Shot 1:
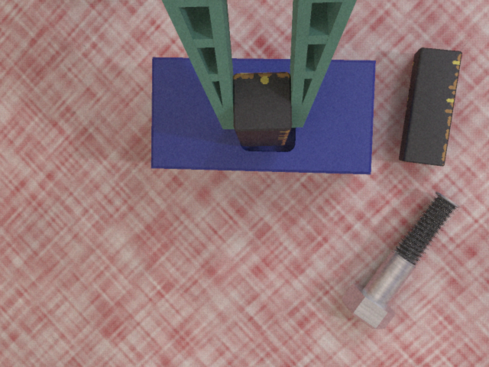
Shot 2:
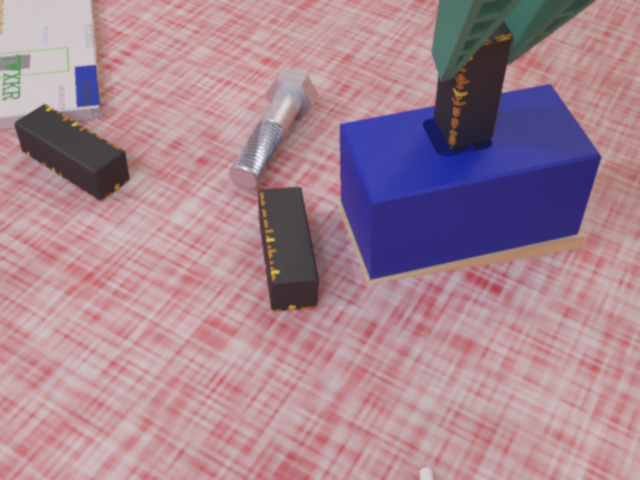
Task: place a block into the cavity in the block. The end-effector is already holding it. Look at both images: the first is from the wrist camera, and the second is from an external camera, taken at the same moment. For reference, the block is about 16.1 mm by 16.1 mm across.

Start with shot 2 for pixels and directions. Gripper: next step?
Swing the block's tail end 6° away from the camera, pivoting on its tip. Roll it 3° clockwise, as seen from its tail end. Move the block 2 mm left. Then slide it straight in.
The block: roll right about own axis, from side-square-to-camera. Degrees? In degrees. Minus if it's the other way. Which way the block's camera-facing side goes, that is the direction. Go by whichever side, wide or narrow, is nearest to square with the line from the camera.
29
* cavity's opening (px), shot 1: (268, 123)
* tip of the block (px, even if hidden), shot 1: (262, 123)
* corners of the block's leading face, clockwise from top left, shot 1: (240, 102), (283, 101), (284, 144), (241, 145)
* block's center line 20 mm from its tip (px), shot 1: (262, 115)
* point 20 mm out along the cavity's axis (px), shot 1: (266, 121)
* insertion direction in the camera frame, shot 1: [0.07, -0.08, 0.99]
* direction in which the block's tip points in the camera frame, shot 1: [0.03, 0.03, 1.00]
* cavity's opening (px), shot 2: (457, 133)
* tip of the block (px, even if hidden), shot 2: (462, 127)
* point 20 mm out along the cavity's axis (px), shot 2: (462, 87)
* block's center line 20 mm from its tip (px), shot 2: (469, 85)
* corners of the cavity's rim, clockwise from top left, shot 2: (420, 120), (473, 110), (495, 147), (439, 158)
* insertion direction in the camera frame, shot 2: [0.03, 0.66, 0.75]
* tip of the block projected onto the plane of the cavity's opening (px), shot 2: (462, 132)
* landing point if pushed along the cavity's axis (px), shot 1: (262, 123)
